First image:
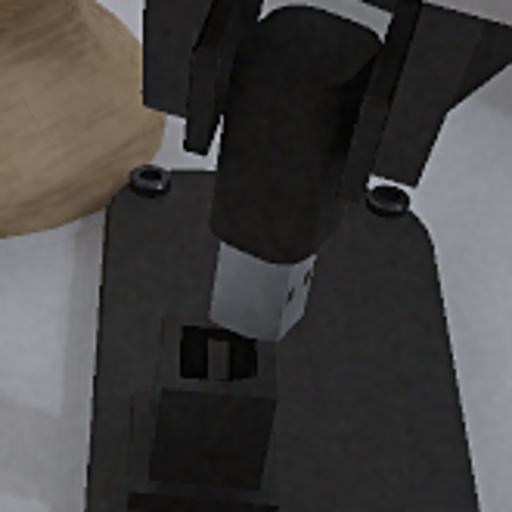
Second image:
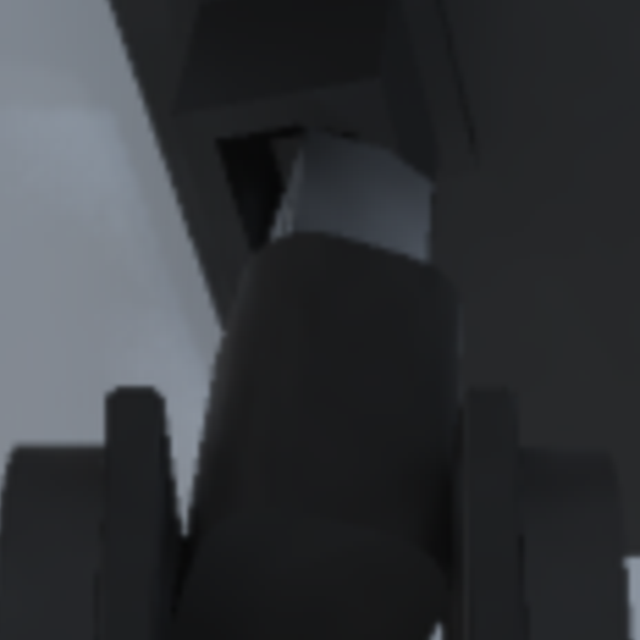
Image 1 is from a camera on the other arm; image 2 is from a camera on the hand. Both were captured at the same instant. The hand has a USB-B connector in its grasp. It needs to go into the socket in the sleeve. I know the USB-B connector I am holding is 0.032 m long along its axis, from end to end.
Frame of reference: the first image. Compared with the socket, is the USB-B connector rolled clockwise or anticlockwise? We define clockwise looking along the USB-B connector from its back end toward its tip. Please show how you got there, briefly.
Across its tip, its midline runs from (227, 301) to (289, 330)
Matched to the socket, that would run from (223, 312) to (294, 318)
So it's rolled about 30° clockwise
Final answer: Clockwise
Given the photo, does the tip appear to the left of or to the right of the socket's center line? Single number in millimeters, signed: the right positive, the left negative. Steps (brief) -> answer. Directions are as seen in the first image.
Tip at (258, 315), socket at (218, 354)
Gap along the axis ≈ 4.4 mm
Pushed straight in, it lands at (252, 348)
Its miss has a component of 32.5 px to the right
Scale that way ≈ 9.67 px/mm
Offset = 32.5 / 9.67 = 3.4 mm
Final answer: 3.4
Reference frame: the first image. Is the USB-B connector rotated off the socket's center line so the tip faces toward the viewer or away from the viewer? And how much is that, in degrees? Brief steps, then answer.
Tip at (258, 315)
30 mm back along its center line: (304, 67)
If it were straight, that would be at (304, 61)
The difference has a component of 5.4 px toward the viewer
At about 5.47 px/mm, that's 5.4 / 5.47 = 1.0 mm
Its back end leans asin(1.0 / 30) = 2° that way, so its tip points away from the viewer
Final answer: Away, 2°
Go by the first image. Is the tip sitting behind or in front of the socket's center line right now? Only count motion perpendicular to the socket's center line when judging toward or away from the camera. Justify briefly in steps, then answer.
The first image: tip at (258, 315), socket at (218, 354)
The second image: tip at (352, 203), socket at (303, 193)
Let g be the gap along the axis, d the offset away from the first image's camera, and s the offset to the right in the first image
s ≈ 3.4 mm
In the first image it looks 4.6 mm out along the axis: 0.78 g + 0.63 d - 0.01 s = 4.6
In the second image it looks 0.1 mm out along the axis: 0.54 g - 0.81 d - 0.22 s = 0.1
Solving: g = 4.4 mm, d = 1.9 mm
Final answer: Behind
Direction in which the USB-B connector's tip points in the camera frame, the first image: [-0.04, 0.74, 0.67]
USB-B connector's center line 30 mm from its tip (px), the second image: (308, 587)
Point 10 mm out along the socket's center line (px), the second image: (286, 295)
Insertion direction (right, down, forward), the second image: [0.06, -0.67, 0.74]
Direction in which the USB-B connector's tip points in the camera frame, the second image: [0.05, -0.70, 0.72]
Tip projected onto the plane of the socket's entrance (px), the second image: (358, 160)
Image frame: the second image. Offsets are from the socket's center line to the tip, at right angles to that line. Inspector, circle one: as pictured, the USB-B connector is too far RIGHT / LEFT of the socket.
Right
